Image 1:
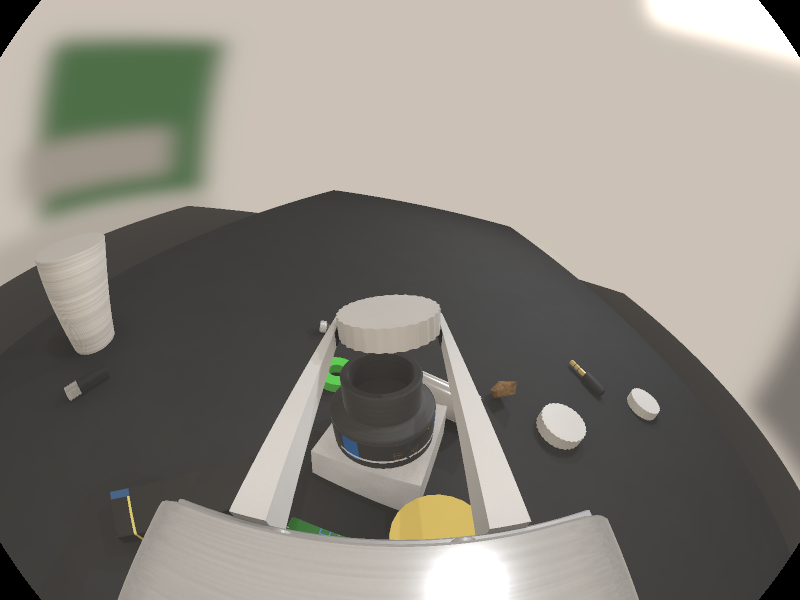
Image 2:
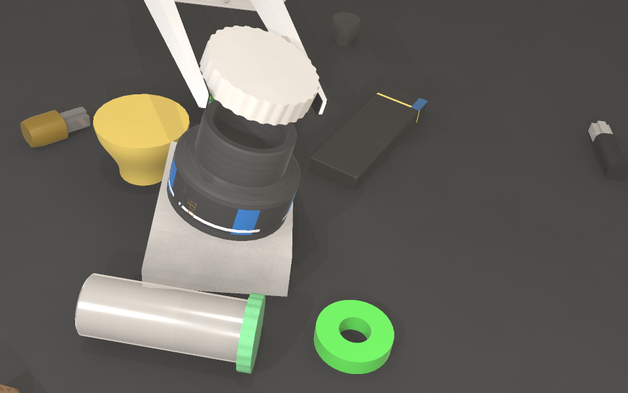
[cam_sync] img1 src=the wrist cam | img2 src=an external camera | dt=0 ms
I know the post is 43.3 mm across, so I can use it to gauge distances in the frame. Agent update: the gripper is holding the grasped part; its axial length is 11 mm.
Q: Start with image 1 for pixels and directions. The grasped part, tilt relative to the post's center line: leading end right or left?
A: right
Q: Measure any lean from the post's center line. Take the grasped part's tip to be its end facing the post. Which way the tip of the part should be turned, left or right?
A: It should be turned to the left.
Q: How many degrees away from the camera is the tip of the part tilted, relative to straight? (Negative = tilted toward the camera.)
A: -6°
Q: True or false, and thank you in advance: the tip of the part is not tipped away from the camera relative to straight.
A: True
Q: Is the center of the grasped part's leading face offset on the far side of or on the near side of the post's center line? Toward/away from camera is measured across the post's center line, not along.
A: far side
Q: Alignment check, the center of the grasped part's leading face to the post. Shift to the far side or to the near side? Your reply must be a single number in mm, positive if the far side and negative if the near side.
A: -2.4
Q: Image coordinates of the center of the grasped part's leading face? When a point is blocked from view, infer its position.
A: (389, 330)
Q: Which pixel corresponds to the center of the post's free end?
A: (381, 371)
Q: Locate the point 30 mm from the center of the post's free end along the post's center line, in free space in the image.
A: (379, 320)
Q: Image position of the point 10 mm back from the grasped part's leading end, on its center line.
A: (387, 311)
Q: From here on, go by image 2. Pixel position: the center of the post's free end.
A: (251, 123)
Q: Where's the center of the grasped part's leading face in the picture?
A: (255, 84)
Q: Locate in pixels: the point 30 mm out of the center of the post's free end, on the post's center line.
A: (268, 67)
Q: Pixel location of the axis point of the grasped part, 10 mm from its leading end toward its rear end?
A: (263, 65)
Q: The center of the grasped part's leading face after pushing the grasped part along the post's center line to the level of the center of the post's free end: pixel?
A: (242, 126)
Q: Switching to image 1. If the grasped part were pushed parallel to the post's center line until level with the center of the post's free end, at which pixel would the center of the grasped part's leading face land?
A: (390, 368)
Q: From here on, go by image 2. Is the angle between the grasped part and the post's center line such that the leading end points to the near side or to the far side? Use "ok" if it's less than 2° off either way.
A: far side
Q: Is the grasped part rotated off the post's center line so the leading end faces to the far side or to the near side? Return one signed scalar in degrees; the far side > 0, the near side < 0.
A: 4
